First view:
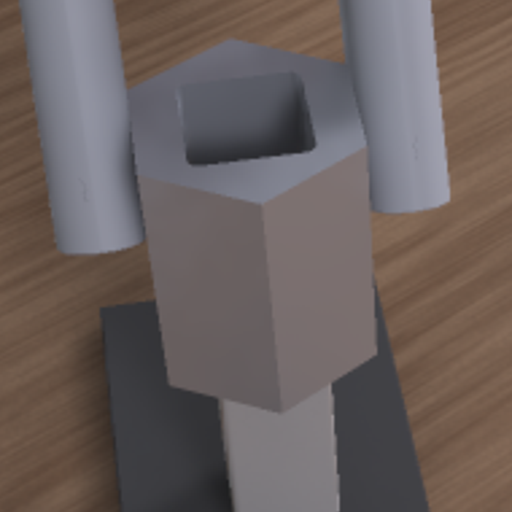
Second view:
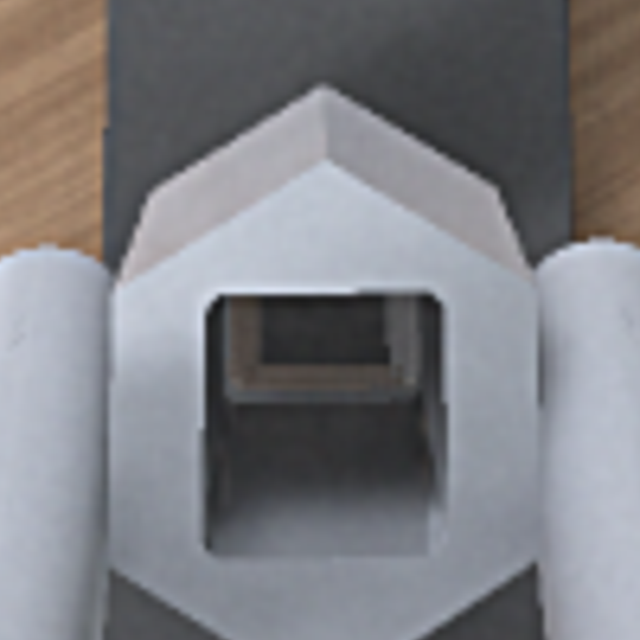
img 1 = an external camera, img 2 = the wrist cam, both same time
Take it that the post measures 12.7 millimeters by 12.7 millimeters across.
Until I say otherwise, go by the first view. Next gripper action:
It's lined up and straight, so push it straight on.

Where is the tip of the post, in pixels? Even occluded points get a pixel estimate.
(266, 330)

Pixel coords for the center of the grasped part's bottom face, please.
(266, 329)

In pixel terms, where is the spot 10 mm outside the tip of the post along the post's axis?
(260, 268)

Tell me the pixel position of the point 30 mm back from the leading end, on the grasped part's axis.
(246, 130)

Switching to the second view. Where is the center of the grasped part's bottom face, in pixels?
(323, 295)

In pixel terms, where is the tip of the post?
(323, 293)

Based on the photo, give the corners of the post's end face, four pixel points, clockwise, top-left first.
(245, 210), (401, 209), (402, 377), (244, 380)

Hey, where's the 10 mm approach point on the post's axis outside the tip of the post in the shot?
(323, 328)

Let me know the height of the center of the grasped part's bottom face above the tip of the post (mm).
0.2 mm

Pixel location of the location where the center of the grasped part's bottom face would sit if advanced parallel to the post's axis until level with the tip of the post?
(323, 295)

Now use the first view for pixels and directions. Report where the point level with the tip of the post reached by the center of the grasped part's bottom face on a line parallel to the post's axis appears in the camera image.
(266, 330)

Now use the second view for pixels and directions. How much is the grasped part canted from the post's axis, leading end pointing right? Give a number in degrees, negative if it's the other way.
0
